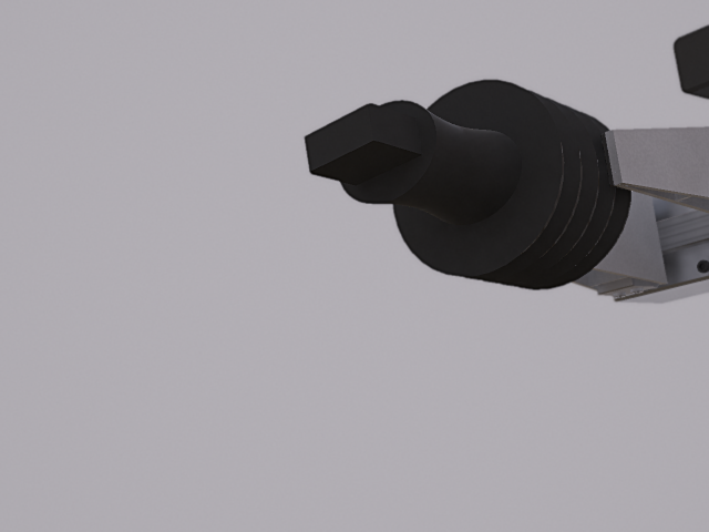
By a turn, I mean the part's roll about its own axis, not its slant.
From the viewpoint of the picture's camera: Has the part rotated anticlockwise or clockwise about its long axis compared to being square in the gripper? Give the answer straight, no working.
anticlockwise
